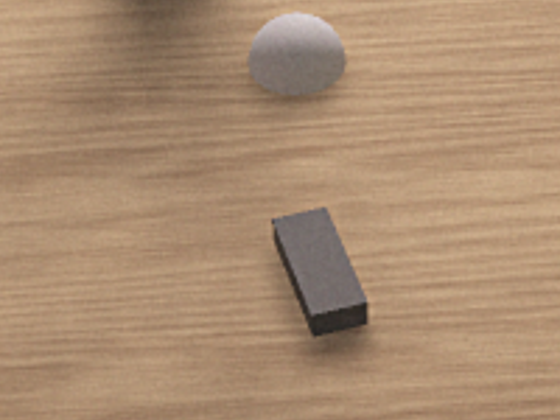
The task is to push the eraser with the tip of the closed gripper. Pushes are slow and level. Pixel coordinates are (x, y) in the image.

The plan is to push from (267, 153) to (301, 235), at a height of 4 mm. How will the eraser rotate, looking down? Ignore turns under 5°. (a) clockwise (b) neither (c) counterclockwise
b
